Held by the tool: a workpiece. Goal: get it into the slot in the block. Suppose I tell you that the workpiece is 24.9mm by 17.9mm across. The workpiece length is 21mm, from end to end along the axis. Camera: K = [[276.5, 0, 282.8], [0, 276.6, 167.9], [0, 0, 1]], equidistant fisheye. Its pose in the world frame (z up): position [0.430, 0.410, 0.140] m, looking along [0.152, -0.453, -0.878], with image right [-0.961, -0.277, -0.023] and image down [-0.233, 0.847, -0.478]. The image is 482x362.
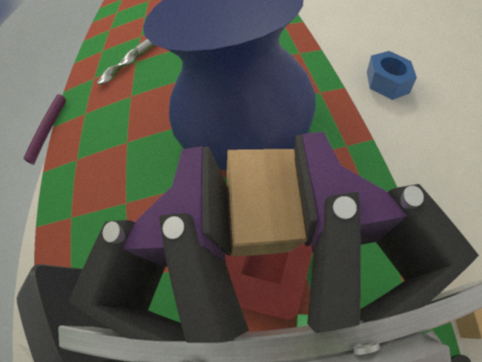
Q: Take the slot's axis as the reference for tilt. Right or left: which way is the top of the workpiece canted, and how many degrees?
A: Right, 13 degrees
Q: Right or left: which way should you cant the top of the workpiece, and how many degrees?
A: Left, 13 degrees
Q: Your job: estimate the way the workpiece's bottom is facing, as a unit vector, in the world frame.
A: [0.23, 0.01, -0.97]
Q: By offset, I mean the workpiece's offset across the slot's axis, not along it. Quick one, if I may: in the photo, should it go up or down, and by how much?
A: Down, 3 mm
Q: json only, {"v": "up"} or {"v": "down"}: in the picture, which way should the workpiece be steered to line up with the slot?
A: {"v": "down"}
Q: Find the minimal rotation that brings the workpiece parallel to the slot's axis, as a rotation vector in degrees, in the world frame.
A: [-1, 13, 0]
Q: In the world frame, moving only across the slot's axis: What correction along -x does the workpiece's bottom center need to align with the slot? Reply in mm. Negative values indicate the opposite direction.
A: 1
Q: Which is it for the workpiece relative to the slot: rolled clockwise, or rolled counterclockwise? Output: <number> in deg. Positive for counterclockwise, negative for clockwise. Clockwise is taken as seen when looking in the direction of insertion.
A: 21
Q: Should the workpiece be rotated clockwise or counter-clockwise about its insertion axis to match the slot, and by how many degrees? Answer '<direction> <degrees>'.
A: clockwise 21
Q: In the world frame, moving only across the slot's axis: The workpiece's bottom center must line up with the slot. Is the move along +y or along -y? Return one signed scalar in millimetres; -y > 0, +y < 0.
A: -3
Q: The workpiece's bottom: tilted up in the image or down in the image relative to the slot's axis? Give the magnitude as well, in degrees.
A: 3° up
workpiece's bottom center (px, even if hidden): [256, 215]
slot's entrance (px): [267, 253]
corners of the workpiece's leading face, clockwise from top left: [228, 181], [278, 179], [287, 250], [233, 254]
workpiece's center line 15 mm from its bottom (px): [263, 200]
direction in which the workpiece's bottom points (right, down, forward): [-0.20, 0.42, 0.88]
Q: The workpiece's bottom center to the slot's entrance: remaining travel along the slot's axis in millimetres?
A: Can't tell exactly from nearly end-on: about 41 to 55 mm. A look from the side would settle it.
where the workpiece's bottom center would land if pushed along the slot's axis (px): [268, 247]
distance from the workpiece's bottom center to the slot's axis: 3 mm
